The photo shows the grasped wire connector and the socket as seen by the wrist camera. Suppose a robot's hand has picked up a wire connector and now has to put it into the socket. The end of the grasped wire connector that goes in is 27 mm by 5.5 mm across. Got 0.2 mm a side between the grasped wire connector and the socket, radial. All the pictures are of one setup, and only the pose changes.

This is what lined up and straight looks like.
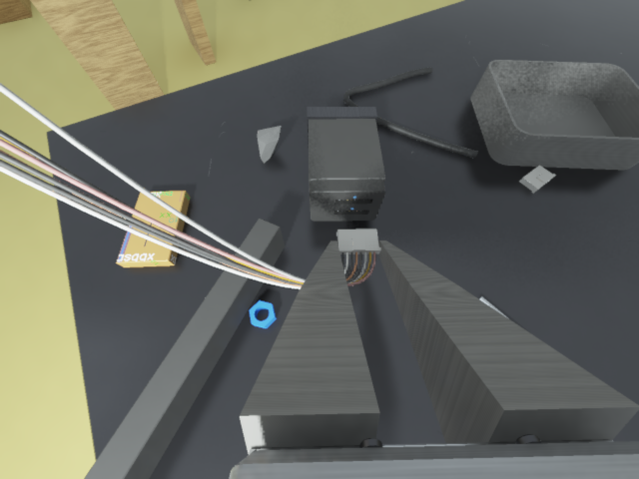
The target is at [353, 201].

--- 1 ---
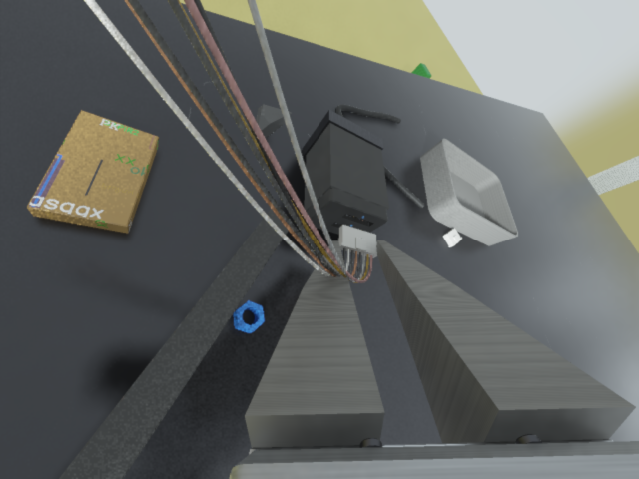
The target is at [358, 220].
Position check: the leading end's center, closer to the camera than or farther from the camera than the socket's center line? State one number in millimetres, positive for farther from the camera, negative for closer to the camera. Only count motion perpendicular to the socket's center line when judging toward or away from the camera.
-13.8
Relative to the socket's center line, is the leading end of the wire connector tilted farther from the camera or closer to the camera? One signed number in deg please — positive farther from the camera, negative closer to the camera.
+2

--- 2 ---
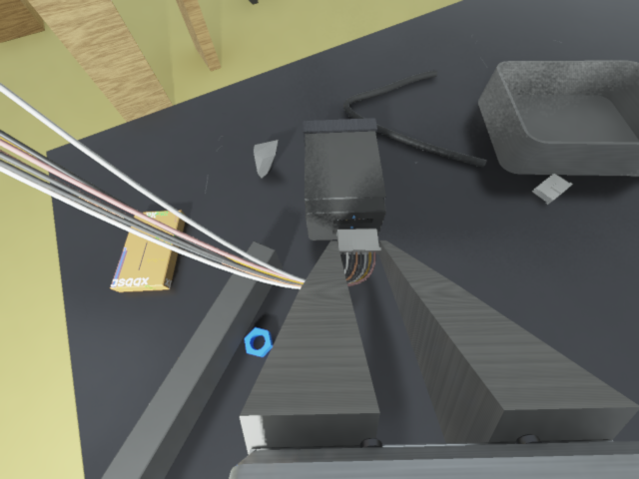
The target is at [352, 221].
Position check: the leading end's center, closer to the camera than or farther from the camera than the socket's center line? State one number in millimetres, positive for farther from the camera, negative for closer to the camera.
+2.6
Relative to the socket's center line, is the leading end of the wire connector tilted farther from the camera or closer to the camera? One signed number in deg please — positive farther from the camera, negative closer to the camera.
0

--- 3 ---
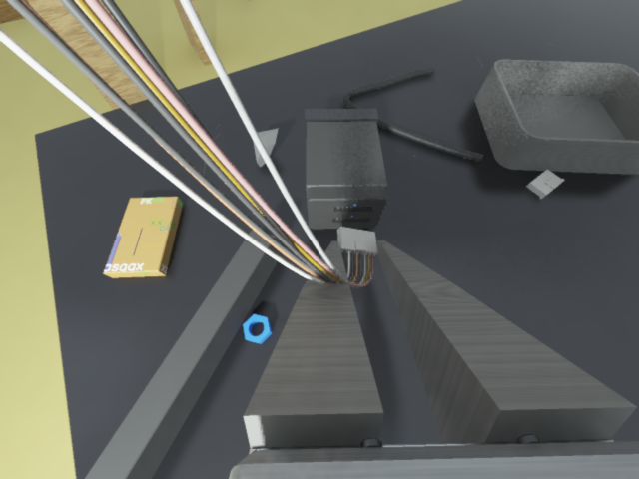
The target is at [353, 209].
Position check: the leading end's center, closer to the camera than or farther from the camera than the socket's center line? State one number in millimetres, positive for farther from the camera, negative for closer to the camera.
+5.7
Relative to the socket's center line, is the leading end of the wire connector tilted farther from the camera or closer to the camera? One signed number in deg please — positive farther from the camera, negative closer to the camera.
-2

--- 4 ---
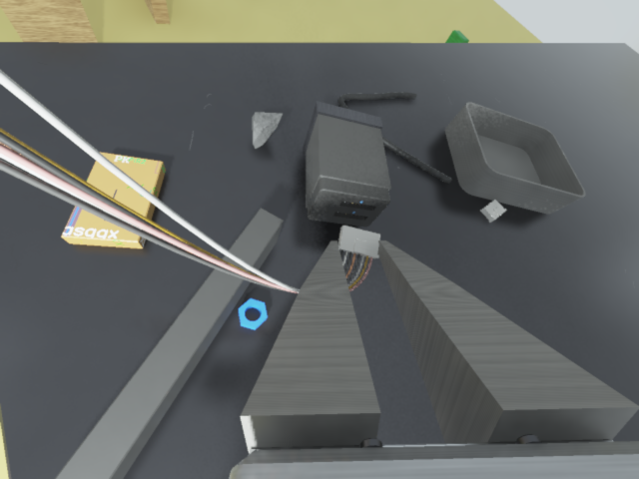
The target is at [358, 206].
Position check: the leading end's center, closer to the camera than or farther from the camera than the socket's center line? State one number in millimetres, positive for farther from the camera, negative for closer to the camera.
-3.8
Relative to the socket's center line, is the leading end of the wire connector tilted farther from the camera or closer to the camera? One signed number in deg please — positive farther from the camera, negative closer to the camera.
-12

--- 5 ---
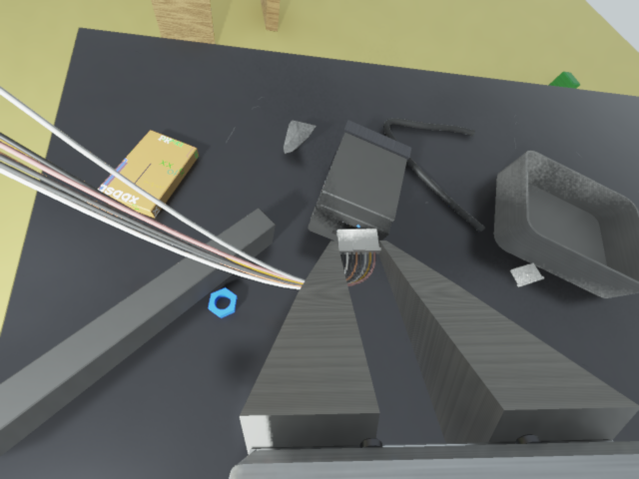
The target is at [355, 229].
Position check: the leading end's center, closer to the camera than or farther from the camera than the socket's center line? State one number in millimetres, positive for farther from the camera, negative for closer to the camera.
-5.7
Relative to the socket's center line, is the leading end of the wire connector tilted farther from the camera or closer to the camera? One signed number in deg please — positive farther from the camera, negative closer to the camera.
-2

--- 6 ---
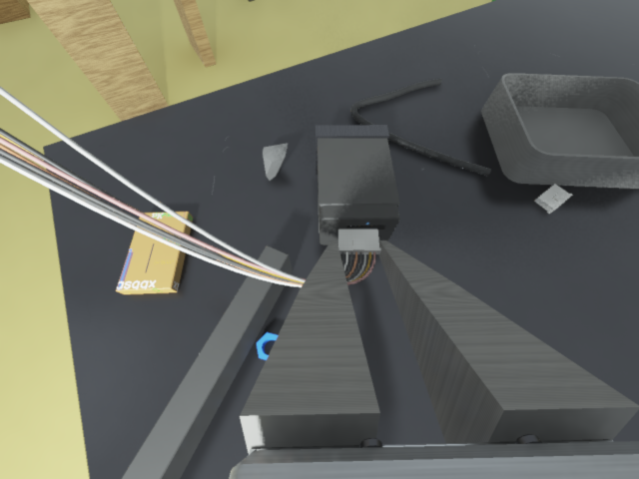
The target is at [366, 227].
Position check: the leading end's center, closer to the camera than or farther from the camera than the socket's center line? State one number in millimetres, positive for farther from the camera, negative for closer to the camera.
-2.0
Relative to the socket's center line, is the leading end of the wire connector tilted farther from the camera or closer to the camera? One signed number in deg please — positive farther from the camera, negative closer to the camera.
+1

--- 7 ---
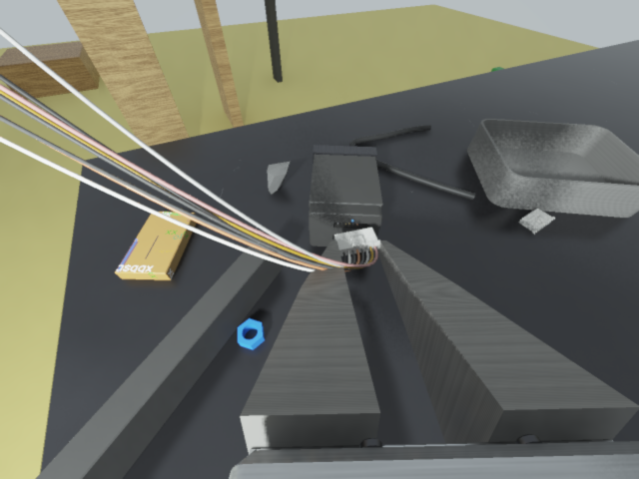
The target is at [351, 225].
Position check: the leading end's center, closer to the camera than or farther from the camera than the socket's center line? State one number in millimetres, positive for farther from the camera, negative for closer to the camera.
-6.0
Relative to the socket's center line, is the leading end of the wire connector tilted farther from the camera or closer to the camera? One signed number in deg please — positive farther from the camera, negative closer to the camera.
+8
